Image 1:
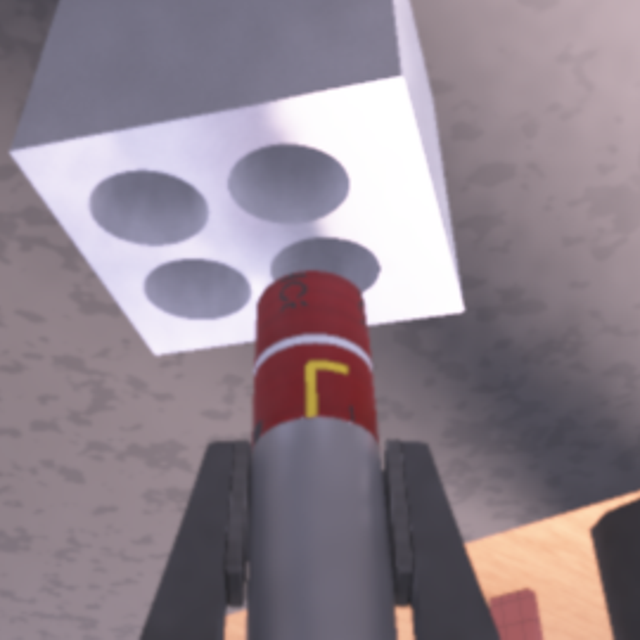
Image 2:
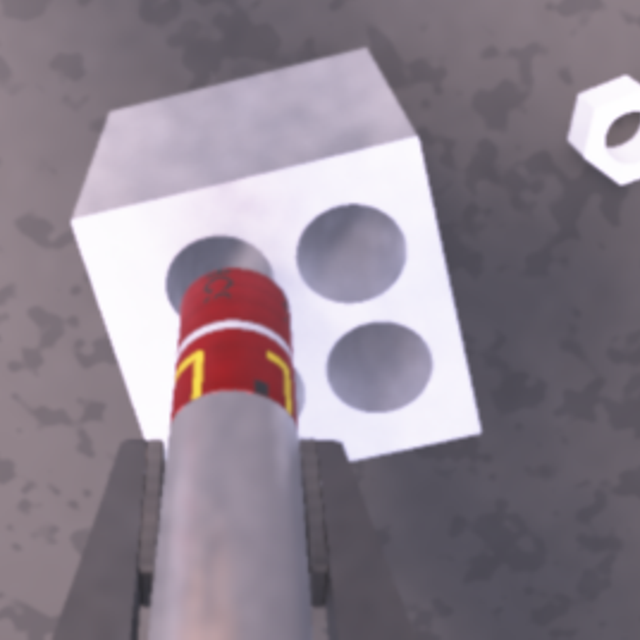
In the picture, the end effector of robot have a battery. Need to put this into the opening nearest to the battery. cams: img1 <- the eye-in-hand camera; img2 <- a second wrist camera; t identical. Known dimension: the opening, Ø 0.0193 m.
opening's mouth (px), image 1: [325, 270]
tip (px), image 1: [310, 307]
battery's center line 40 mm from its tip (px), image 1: [318, 548]
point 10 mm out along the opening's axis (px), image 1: [326, 321]
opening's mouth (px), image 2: [220, 285]
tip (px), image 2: [235, 311]
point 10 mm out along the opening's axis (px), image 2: [219, 317]
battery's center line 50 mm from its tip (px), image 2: [231, 598]
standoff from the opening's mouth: 0.008 m
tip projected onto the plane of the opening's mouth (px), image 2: [234, 287]
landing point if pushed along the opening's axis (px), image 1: [310, 269]

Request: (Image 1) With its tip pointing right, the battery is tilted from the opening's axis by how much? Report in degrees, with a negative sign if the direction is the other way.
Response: -1

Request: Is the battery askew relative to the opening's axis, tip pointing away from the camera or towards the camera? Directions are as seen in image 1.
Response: away

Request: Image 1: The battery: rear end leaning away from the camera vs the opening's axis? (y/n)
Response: no

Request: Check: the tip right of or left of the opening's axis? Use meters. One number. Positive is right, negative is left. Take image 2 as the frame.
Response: 0.003

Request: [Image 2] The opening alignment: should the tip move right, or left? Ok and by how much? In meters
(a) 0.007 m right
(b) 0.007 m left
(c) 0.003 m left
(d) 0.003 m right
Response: c
